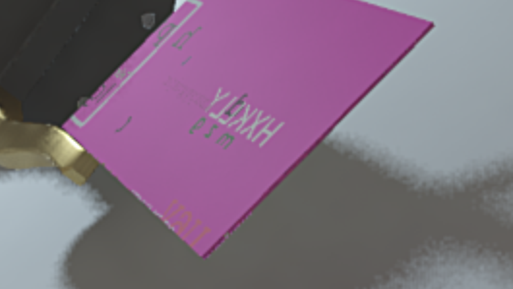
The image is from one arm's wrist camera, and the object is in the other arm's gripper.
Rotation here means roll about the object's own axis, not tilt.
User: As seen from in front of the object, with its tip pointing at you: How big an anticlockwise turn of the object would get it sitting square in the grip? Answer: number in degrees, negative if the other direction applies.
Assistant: 7
